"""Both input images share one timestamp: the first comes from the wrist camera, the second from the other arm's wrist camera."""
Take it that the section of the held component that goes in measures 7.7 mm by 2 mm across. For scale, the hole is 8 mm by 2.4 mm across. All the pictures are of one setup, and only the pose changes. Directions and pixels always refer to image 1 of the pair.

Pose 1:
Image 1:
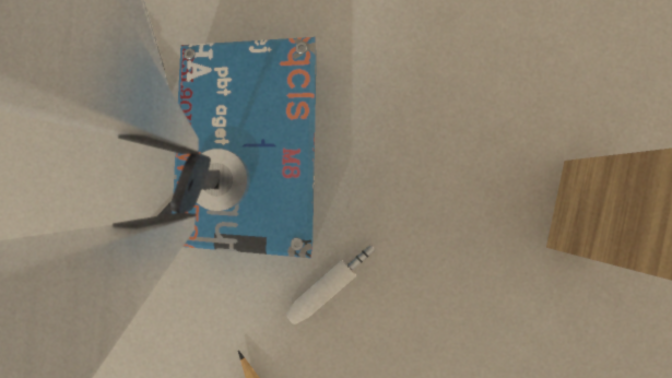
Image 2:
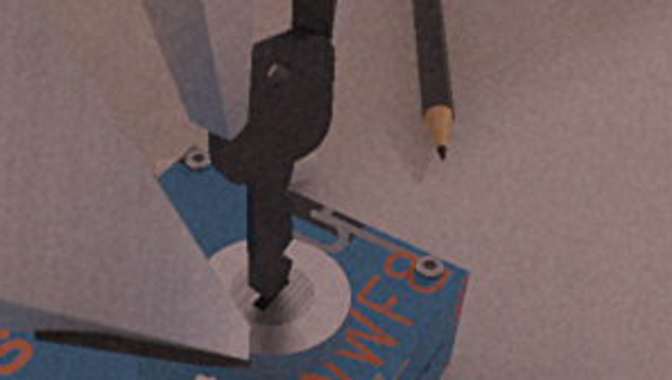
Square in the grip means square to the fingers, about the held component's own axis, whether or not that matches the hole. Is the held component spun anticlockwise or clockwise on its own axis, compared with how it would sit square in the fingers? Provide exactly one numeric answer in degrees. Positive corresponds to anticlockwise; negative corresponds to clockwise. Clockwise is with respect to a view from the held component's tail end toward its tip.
-18.6
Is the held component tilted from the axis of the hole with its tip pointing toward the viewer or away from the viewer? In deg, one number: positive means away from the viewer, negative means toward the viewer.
2.3
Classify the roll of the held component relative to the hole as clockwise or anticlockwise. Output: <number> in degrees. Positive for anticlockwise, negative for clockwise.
-18.6
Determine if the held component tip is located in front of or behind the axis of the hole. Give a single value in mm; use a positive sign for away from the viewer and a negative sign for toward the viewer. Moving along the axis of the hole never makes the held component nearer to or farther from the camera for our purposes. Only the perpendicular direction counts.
0.0

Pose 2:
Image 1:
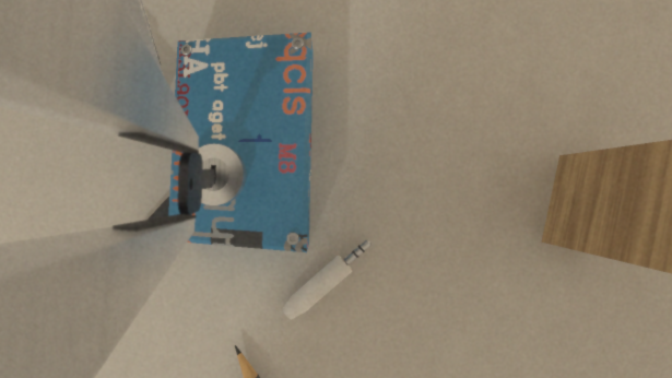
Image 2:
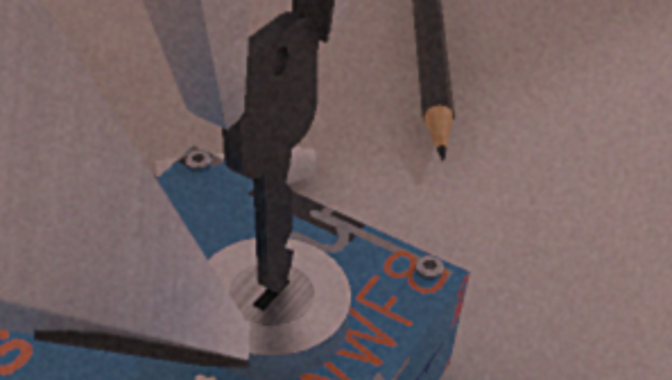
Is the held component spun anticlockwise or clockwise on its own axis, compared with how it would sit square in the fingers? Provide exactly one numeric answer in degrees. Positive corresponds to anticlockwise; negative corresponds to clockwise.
0.2
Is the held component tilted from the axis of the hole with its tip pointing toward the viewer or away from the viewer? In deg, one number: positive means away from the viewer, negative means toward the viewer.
5.0
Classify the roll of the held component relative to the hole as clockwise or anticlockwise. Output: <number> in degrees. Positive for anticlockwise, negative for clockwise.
0.0

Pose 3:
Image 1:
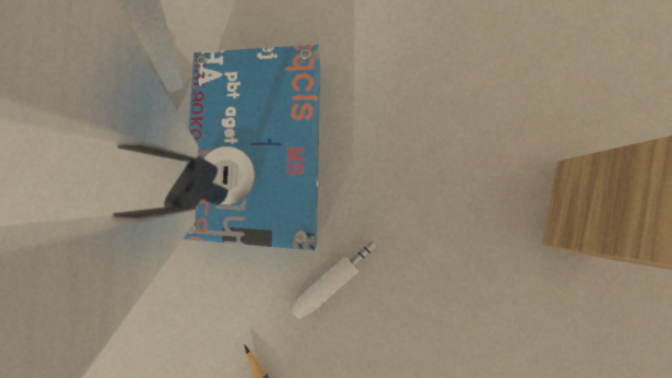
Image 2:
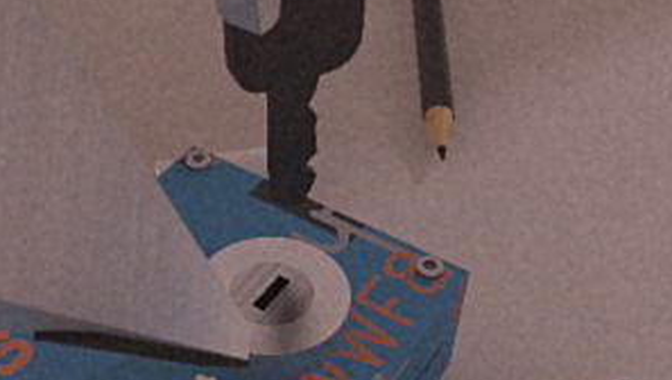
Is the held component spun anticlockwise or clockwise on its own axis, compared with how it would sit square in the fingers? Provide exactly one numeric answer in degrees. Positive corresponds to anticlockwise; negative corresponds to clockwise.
-30.7
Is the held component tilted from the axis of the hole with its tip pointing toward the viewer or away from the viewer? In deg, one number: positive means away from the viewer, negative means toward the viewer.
-2.2
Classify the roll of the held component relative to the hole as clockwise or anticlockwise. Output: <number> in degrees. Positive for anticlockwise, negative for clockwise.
-30.9
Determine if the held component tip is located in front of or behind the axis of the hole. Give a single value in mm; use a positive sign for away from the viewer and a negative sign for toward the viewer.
-4.5
